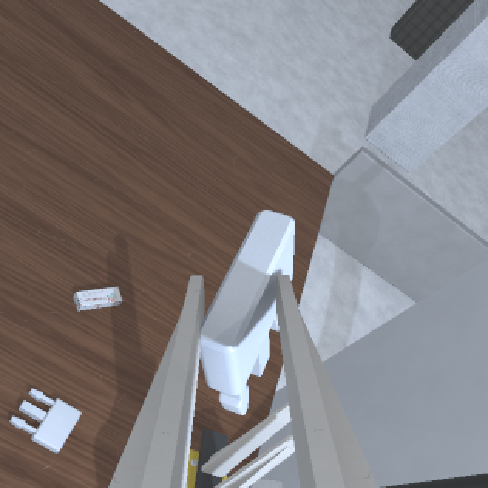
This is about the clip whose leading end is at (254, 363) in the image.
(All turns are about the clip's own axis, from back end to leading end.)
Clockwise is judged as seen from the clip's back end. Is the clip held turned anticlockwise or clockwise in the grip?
clockwise
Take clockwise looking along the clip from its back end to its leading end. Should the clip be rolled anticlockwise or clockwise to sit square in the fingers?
anticlockwise
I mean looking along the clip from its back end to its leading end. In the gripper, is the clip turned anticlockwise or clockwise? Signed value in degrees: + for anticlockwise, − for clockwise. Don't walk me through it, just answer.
-23
